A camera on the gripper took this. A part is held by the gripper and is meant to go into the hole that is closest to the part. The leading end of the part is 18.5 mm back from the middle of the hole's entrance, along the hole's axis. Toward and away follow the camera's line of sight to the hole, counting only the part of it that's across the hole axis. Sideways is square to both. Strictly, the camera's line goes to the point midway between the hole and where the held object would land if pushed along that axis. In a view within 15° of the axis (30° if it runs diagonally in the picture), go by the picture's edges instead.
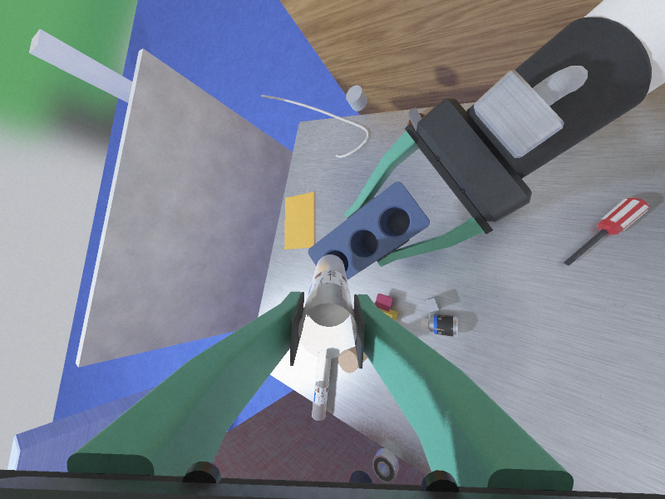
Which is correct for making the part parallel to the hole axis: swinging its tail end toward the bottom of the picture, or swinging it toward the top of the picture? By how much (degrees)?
up, 12°
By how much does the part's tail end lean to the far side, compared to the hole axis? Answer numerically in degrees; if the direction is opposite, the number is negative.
-17
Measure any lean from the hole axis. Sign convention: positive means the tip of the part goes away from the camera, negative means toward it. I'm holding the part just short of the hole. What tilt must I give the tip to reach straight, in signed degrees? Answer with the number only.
-17
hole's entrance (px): [335, 263]
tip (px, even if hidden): [330, 268]
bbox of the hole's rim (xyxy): [322, 250, 347, 276]
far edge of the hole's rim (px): [324, 268]
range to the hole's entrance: 25.7 cm
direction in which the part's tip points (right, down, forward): [0.00, -0.15, 0.99]
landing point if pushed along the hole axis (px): [336, 265]
